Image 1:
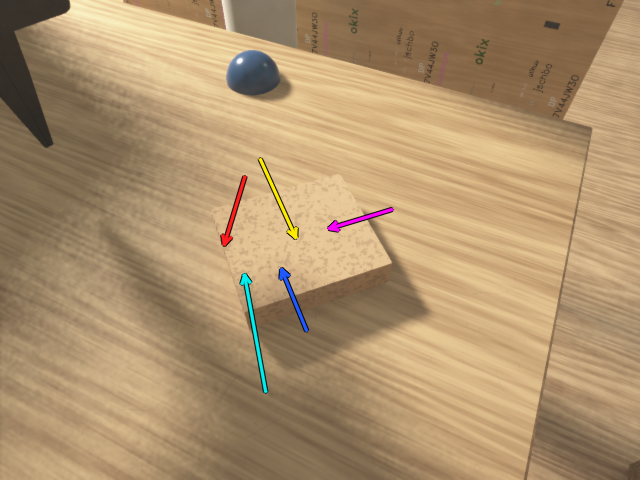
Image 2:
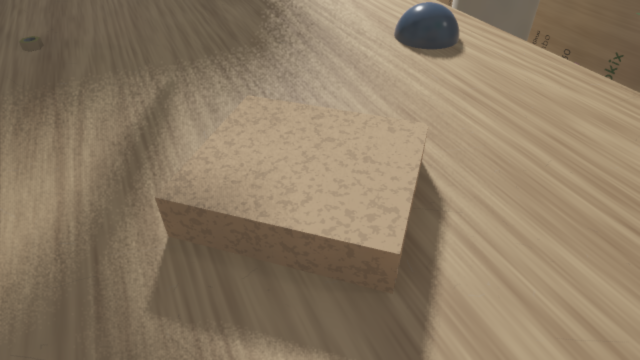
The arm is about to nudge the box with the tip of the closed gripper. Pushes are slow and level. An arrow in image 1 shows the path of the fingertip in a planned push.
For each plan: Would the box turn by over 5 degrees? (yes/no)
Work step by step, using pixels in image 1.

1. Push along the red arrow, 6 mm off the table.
Center of mass: (298, 245)
Path: (244, 176) to (224, 244)
Looking along the push, its line passes 51 mm right of the center of mass.
Pushing on the right turns it counterclockwise.
Answer: yes
